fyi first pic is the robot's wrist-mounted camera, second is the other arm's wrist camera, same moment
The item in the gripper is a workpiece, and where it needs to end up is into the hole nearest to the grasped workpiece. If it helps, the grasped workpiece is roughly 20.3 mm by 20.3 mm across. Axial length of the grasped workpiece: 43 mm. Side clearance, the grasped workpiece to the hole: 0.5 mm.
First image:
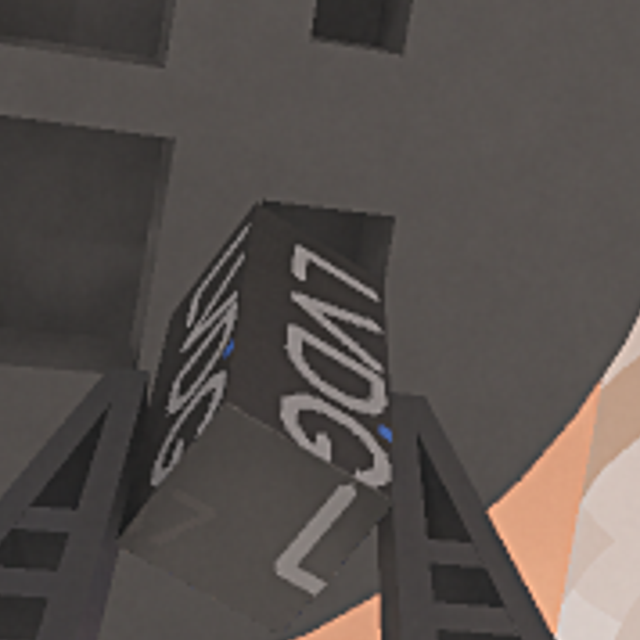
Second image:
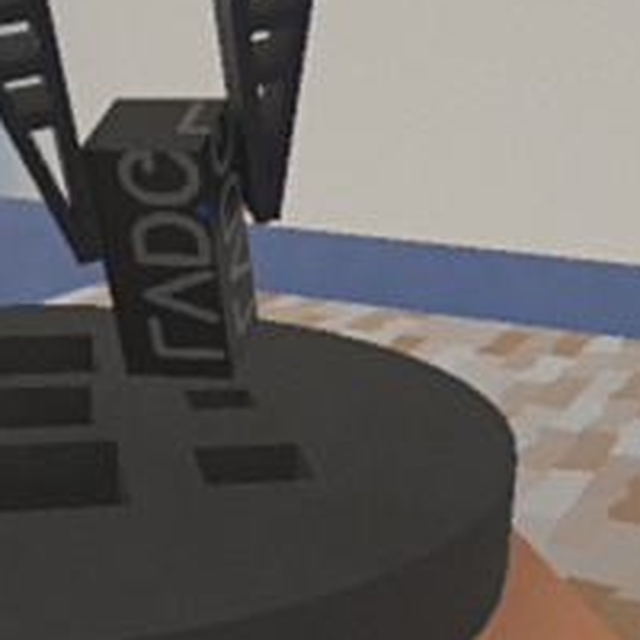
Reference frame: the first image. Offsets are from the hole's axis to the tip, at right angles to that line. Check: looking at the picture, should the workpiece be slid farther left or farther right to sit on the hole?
Farther right

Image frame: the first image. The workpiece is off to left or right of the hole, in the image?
Left

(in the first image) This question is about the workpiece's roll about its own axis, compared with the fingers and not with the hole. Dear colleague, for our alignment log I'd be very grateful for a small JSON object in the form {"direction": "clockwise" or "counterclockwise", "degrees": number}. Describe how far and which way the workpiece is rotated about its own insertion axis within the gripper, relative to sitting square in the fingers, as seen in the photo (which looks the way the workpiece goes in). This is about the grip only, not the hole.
{"direction": "clockwise", "degrees": 29}

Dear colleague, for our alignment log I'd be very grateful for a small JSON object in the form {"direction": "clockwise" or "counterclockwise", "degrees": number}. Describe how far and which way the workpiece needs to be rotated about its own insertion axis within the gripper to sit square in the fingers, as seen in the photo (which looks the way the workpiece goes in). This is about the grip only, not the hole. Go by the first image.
{"direction": "counterclockwise", "degrees": 29}

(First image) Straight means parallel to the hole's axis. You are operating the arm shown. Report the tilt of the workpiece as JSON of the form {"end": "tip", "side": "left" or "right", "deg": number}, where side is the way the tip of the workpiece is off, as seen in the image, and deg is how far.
{"end": "tip", "side": "right", "deg": 12}

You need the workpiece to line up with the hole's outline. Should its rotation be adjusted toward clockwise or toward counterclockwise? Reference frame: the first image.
It should be adjusted toward counterclockwise.

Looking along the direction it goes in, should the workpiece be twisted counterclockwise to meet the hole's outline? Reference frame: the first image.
Yes.

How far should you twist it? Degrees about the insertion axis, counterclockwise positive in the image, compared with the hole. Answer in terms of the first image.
+24

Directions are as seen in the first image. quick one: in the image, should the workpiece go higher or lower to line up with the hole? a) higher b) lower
b

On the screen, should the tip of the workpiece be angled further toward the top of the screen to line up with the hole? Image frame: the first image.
No

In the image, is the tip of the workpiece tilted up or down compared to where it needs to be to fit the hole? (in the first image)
up
